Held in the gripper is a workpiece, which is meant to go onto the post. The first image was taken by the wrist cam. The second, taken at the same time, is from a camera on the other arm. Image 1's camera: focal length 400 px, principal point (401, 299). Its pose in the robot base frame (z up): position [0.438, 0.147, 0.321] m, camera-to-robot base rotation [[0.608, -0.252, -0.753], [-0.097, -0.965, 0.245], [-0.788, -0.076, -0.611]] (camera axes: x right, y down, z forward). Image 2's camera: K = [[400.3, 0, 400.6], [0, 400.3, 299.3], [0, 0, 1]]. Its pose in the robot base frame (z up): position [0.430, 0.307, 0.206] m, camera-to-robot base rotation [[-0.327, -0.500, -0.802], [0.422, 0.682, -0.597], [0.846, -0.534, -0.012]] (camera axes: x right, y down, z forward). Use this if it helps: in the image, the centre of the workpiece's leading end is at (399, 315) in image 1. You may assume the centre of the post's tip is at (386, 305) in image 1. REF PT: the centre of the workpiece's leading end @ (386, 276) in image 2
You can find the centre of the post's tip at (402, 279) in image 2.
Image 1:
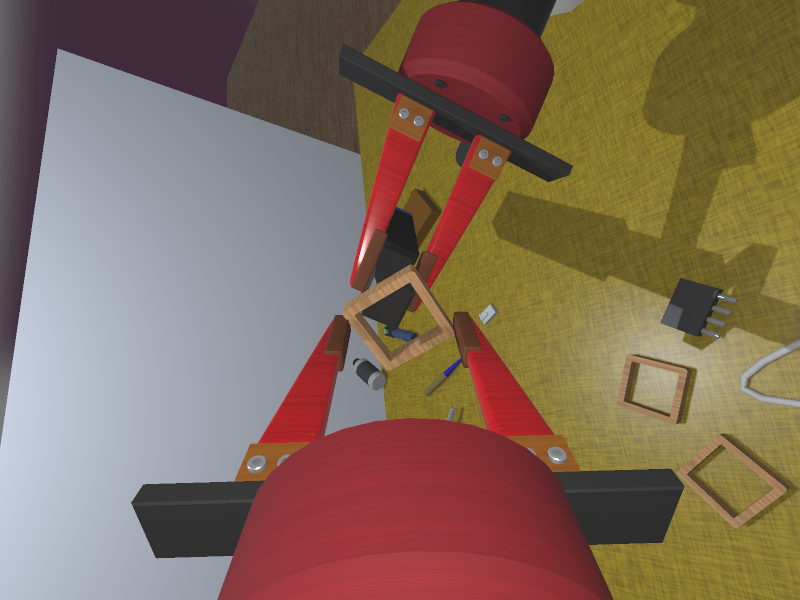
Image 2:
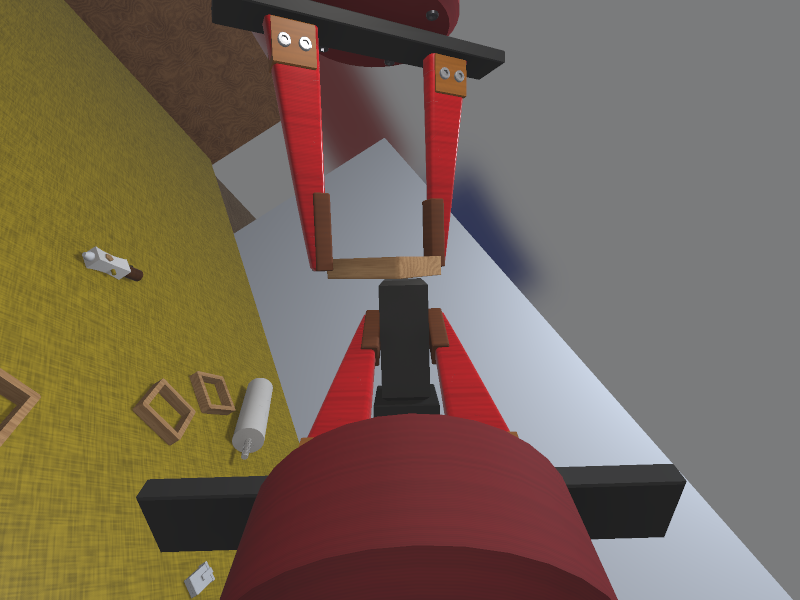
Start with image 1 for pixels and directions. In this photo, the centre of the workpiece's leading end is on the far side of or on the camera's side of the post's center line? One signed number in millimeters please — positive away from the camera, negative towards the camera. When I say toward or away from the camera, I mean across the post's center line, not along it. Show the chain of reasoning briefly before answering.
Image 1: leading end at (399, 315), post at (386, 305)
Image 2: leading end at (386, 276), post at (402, 279)
Let g be the gap along the axis, d the offset away from image 1's camera, and s the offset to the right in image 1
s ≈ 6.4 mm
In image 1 it looks 4.4 mm out along the axis: 0.44 g + 0.9 d - 0.03 s = 4.4
In image 2 it looks 1.4 mm out along the axis: 1.0 g + 0.04 d - 0.02 s = 1.4
Solving: g = 1.4 mm, d = 4.4 mm
Answer: +4.4

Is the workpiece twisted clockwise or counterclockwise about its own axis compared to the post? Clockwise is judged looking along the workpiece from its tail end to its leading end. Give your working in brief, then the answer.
Across its leading end, its midline runs from (366, 334) to (433, 295)
Matched to the post, that would run from (383, 346) to (416, 281)
So it's rolled about 33° clockwise
Answer: clockwise

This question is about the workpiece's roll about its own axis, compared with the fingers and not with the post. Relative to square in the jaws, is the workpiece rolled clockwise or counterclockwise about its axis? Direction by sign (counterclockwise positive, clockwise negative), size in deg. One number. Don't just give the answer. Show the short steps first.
Across its leading end, its midline runs from (366, 334) to (433, 295)
Square in the fingers, that would run from (359, 316) to (439, 314)
So it's rolled about 31° counterclockwise
Answer: +31

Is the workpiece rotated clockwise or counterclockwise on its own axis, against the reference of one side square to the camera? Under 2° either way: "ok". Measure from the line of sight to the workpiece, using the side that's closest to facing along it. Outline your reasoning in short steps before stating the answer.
Across its leading end, its midline runs from (366, 334) to (433, 295)
Square to the camera, that would run from (359, 316) to (439, 314)
So it's rolled about 31° counterclockwise
Answer: counterclockwise
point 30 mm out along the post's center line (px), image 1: (384, 337)
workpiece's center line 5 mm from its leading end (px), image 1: (399, 320)
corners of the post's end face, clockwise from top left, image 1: (376, 283), (410, 297), (395, 326), (362, 313)
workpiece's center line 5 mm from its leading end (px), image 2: (385, 266)
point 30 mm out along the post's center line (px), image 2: (400, 212)
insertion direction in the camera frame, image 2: [0.03, 0.99, 0.10]
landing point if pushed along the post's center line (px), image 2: (386, 279)
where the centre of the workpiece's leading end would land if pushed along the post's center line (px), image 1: (399, 313)
